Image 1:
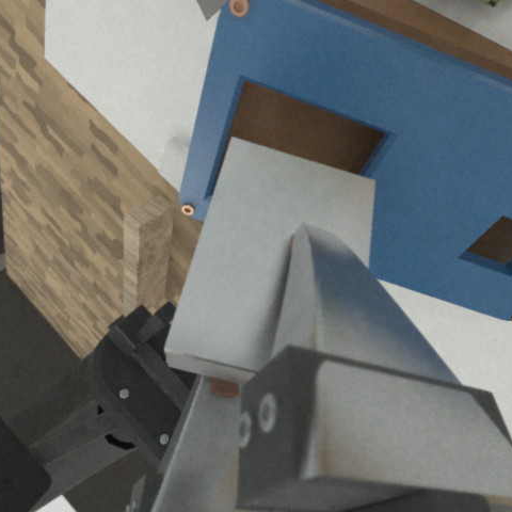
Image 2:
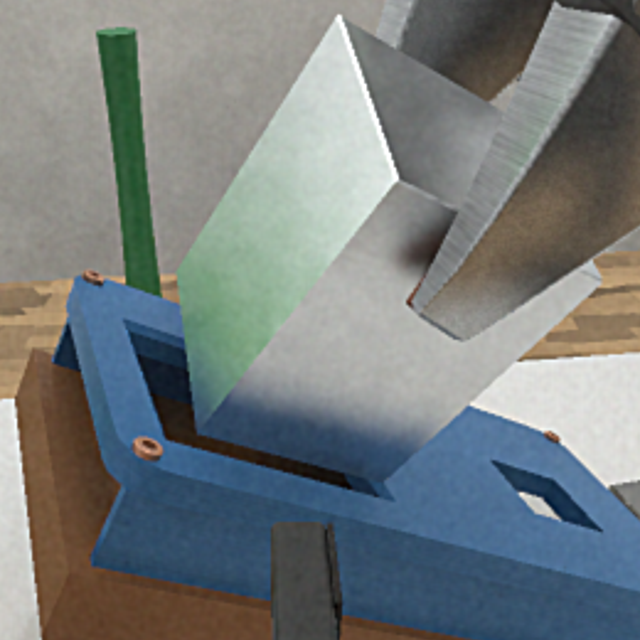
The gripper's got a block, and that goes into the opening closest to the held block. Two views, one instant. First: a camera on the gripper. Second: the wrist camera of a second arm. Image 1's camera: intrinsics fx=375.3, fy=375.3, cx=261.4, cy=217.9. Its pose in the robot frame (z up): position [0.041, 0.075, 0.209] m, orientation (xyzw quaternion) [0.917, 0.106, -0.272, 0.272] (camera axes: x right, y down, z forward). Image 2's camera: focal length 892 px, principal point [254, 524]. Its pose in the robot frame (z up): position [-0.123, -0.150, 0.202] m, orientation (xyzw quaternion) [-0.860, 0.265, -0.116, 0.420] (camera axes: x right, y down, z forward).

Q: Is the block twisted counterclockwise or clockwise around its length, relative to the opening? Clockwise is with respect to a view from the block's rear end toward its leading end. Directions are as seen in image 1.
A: Counterclockwise

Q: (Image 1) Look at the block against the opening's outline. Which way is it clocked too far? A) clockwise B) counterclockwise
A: B

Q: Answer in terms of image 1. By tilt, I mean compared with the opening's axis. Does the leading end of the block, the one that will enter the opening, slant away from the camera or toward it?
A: toward

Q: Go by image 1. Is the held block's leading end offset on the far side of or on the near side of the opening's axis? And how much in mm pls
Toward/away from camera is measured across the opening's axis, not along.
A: Far side, 4 mm

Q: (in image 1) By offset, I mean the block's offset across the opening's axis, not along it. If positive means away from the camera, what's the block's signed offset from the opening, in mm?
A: +4 mm

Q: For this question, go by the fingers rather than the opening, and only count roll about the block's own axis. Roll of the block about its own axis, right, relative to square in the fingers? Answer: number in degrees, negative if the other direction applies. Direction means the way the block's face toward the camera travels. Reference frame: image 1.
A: -11

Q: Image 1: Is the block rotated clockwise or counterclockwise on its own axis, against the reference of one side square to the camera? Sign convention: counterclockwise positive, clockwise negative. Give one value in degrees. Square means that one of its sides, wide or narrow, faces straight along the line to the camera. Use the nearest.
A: -9

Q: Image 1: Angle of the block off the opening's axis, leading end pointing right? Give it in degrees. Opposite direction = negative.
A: 3
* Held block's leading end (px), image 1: [285, 194]
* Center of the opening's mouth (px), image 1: [290, 171]
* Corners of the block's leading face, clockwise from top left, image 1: [232, 135], [375, 179], [323, 236], [216, 205]
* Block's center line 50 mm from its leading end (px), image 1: [257, 324]
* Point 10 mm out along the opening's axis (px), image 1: [288, 186]
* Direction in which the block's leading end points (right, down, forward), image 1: [0.21, -0.86, 0.46]
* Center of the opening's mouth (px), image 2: [253, 406]
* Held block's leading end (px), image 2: [277, 378]
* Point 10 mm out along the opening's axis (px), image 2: [271, 371]
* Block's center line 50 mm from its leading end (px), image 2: [412, 215]
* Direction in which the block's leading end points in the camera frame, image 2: [-0.51, 0.52, 0.68]
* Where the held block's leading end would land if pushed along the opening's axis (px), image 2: [259, 414]
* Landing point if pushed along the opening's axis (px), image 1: [287, 178]

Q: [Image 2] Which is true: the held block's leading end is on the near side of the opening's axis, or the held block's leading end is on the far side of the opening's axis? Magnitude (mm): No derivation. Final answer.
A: Near side, 3 mm

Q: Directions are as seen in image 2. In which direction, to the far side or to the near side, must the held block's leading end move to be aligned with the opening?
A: Far side
